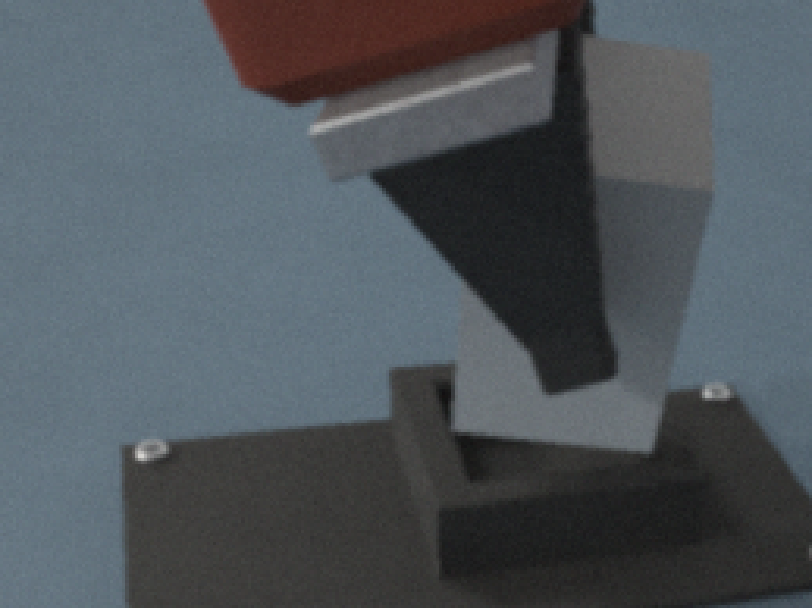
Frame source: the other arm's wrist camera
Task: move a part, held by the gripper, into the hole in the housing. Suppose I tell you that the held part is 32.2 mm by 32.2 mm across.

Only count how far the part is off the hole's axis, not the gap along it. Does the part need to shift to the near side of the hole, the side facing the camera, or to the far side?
far

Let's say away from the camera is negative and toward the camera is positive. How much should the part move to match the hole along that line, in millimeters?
-10.9 mm

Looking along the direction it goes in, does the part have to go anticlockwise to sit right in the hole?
Yes

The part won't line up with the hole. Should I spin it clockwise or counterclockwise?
Spin it 17° counterclockwise.

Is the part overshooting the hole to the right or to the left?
right

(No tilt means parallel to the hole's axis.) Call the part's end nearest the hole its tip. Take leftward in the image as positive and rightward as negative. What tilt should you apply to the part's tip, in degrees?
-4°

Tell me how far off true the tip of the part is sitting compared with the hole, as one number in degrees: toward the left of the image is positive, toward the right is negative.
4°

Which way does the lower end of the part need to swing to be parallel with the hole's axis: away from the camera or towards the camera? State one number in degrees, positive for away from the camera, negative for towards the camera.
-15
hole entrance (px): (541, 419)
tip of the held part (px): (557, 371)
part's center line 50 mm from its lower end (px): (594, 114)
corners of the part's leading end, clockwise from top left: (469, 294), (652, 317), (651, 453), (451, 431)
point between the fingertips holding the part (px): (583, 298)
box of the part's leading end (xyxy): [451, 294, 652, 453]
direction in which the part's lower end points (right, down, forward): [-0.16, 0.60, 0.78]
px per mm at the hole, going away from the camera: 2.9
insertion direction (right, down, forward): [-0.08, 0.79, 0.60]
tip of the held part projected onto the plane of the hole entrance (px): (554, 452)
